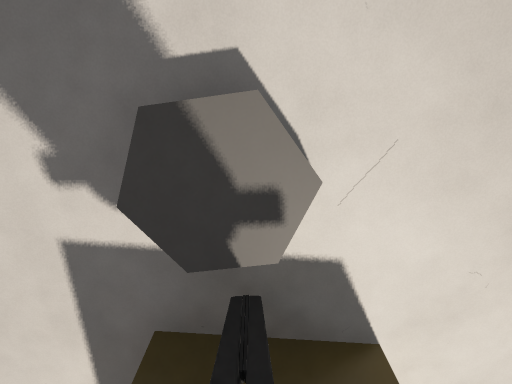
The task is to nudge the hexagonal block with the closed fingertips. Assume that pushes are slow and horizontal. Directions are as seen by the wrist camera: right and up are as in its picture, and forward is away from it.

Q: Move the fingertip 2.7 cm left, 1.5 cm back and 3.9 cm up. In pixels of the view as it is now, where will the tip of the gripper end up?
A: [185, 230]

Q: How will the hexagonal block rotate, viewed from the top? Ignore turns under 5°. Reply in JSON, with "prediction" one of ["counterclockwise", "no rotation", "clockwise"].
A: {"prediction": "clockwise"}

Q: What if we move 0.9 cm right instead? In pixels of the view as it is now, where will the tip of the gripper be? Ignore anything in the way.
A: [263, 300]

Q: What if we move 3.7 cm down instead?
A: [246, 371]
